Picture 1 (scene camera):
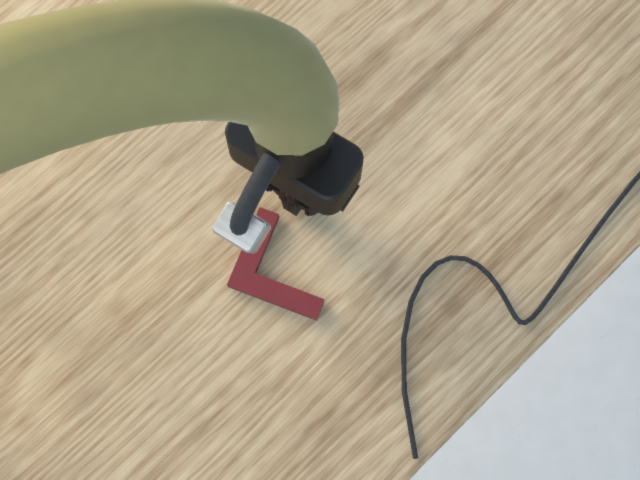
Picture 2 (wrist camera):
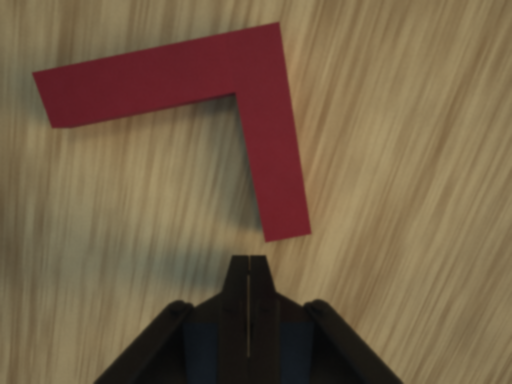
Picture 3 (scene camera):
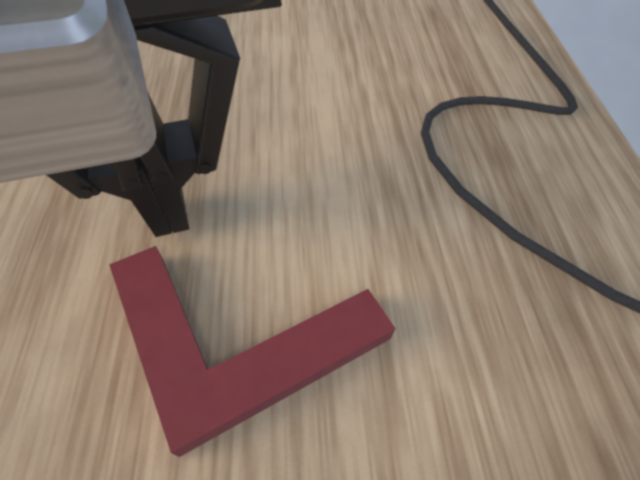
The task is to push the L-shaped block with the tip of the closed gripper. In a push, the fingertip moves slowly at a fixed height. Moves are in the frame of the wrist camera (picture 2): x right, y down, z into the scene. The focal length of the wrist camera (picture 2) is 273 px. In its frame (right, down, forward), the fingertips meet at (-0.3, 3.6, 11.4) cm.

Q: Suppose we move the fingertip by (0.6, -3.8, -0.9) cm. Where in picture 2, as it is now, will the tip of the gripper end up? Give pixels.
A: (265, 187)

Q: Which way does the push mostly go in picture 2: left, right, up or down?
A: up

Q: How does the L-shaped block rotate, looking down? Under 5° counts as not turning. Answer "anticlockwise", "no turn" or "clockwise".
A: anticlockwise
